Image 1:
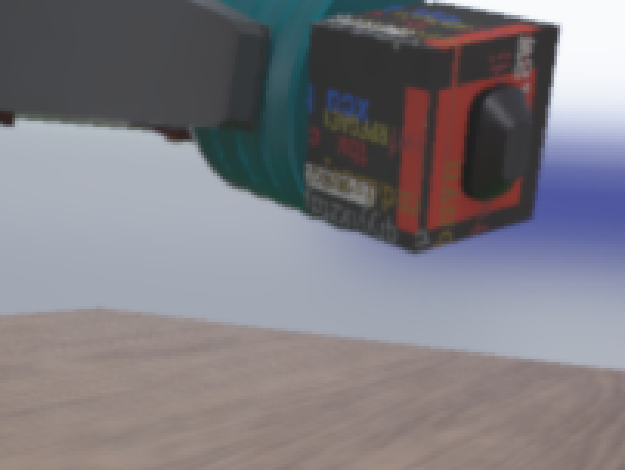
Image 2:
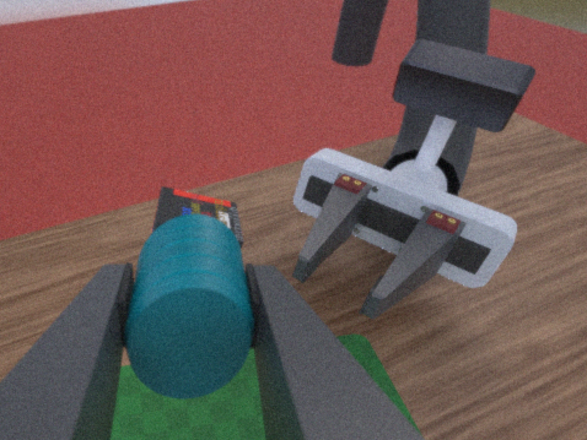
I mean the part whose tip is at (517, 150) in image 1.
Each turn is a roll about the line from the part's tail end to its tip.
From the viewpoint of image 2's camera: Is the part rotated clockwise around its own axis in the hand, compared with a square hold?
Yes
